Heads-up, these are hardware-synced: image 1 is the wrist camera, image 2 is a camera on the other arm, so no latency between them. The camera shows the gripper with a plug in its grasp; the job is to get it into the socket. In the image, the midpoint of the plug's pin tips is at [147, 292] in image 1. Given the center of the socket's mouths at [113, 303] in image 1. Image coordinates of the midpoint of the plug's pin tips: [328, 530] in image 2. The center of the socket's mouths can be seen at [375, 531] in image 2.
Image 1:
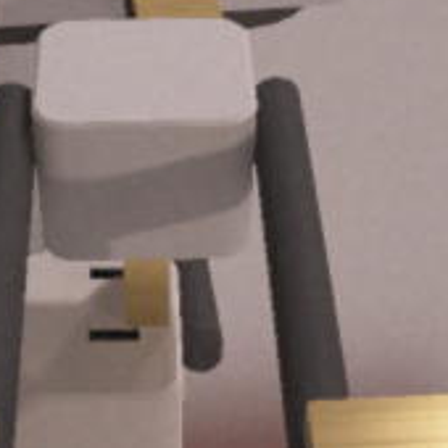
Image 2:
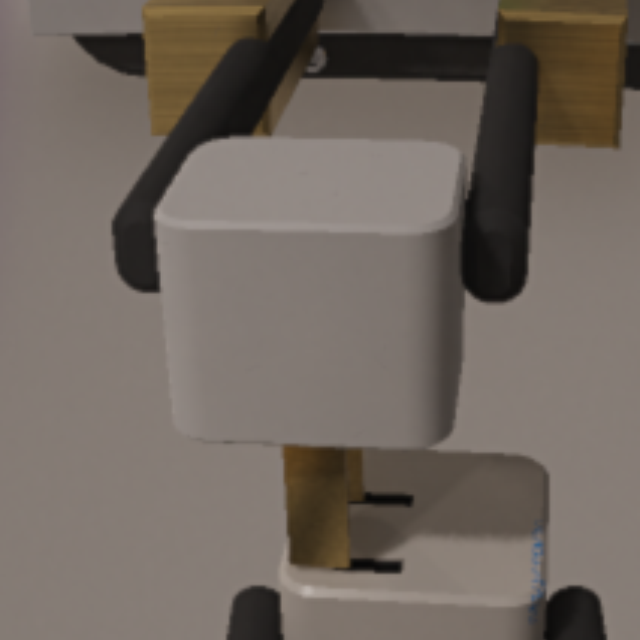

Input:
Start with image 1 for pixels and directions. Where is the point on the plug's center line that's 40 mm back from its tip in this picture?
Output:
[143, 72]

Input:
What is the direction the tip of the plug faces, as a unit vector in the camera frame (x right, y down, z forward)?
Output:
[0.02, 0.79, 0.61]

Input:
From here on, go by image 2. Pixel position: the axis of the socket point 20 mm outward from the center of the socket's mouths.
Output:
[371, 370]

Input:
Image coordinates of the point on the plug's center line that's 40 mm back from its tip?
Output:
[315, 185]

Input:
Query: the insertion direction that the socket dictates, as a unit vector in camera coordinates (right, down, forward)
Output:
[0.00, 0.78, 0.62]

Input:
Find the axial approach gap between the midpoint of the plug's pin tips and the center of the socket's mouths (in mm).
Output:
1 mm

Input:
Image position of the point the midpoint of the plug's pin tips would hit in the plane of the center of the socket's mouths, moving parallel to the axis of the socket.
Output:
[328, 536]

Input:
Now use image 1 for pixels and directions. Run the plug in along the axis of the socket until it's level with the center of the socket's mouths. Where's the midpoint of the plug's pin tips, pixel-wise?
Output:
[147, 296]

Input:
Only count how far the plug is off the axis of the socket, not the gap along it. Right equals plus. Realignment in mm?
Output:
-5 mm
